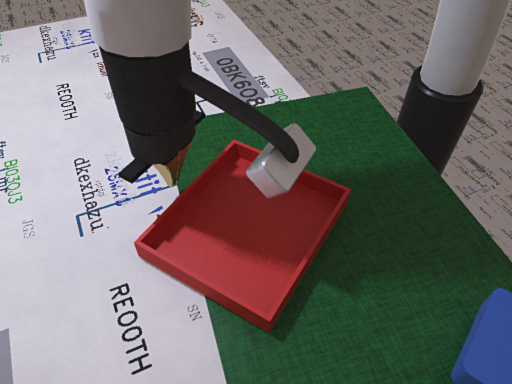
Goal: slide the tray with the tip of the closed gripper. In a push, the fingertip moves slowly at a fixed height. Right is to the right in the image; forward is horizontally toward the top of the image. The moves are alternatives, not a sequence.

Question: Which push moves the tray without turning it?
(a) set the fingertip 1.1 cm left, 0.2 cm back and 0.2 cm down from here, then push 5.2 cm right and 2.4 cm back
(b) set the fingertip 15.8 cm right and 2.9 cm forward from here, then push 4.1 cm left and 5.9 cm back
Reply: (a)
